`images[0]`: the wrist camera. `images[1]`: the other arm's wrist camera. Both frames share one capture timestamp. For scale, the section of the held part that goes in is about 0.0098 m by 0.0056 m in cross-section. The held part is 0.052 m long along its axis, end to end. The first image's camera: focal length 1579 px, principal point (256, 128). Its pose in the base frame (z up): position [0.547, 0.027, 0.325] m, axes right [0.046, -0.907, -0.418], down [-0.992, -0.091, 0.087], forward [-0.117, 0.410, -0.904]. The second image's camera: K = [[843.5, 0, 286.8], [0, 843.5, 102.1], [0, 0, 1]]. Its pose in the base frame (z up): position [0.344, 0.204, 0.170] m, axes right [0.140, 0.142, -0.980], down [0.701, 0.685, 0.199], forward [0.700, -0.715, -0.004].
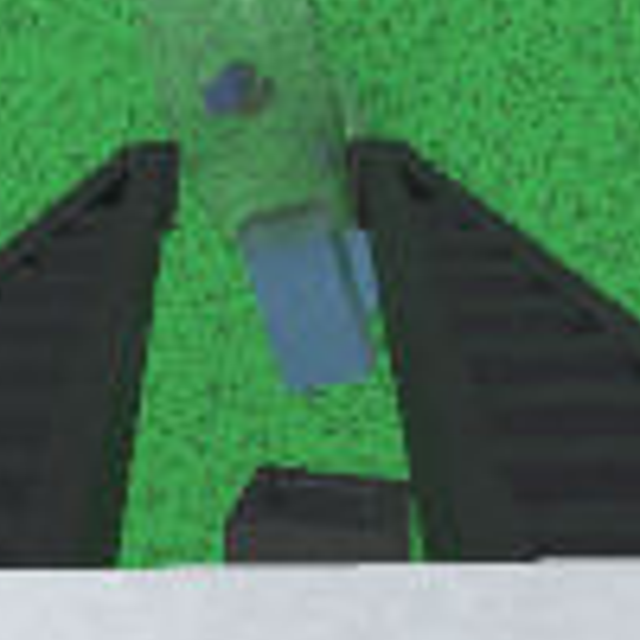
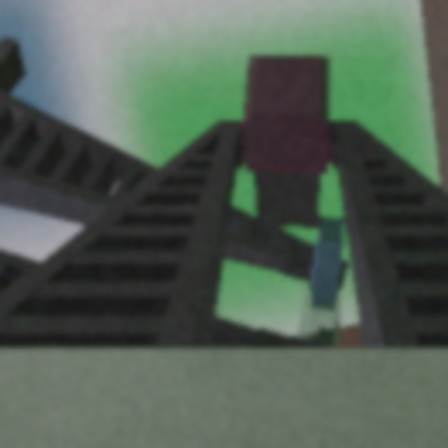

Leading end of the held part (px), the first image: (333, 375)
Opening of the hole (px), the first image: (321, 497)
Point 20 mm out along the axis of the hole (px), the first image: (321, 320)
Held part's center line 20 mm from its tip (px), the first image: (282, 209)
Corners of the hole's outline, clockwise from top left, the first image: (280, 479), (375, 489), (363, 516), (266, 504)
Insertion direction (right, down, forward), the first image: [0.01, 0.97, 0.23]
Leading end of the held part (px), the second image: (331, 228)
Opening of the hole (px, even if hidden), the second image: (289, 196)
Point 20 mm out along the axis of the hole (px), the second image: (290, 251)
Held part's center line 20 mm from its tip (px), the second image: (322, 296)
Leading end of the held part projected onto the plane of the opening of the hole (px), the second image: (332, 200)
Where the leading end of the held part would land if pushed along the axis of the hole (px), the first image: (333, 459)
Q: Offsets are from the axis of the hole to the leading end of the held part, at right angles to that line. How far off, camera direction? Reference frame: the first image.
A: 9.3 mm too far from the camera.
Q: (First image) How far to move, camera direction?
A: 9.3 mm toward the camera.
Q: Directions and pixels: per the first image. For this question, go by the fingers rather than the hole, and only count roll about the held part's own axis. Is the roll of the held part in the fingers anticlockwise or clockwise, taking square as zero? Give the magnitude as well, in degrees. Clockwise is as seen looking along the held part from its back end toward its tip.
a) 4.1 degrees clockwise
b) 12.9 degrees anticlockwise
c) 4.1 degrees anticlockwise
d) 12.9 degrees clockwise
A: d
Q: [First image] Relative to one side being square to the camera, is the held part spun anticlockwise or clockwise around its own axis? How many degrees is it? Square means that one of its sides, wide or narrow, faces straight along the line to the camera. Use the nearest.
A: Unclear from this view: somewhere between 24.0 degrees clockwise and 10.0 degrees anticlockwise. A closer look or another angle would help.
